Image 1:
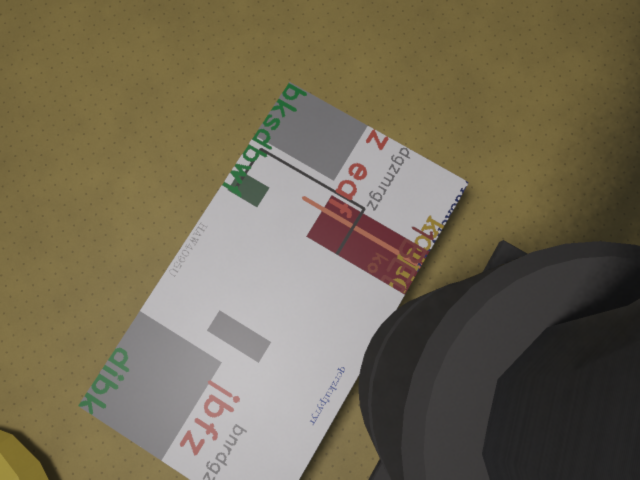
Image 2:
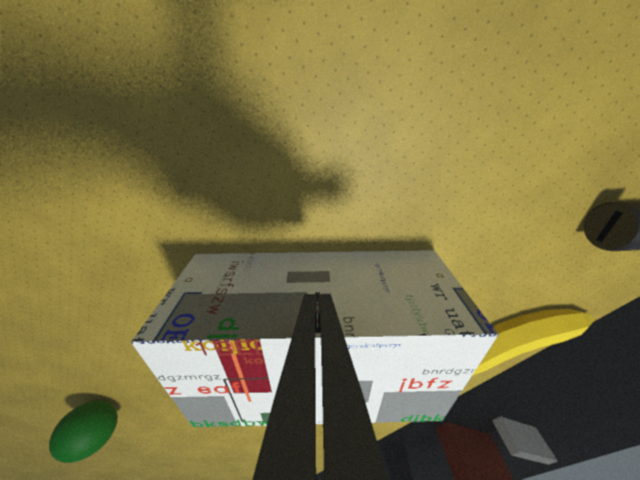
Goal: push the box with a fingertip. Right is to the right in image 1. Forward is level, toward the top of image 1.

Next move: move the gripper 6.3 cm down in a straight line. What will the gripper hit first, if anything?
Nothing
